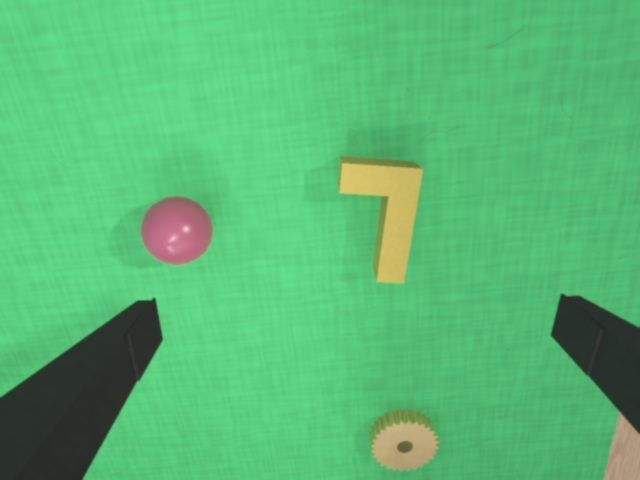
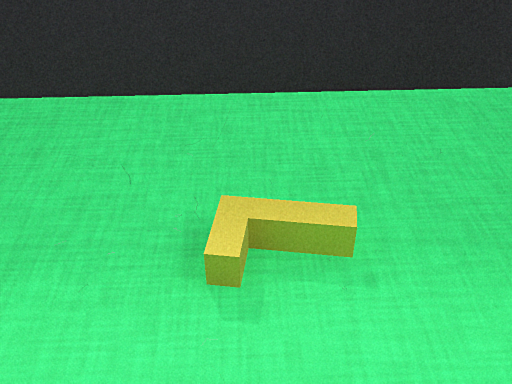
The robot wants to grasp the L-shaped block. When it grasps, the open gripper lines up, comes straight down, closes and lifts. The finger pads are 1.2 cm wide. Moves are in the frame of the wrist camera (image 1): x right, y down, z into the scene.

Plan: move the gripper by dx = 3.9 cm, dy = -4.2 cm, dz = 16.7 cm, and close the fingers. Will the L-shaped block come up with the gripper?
Yes.

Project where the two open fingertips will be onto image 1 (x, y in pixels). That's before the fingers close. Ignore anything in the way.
[320, 205] and [468, 204]
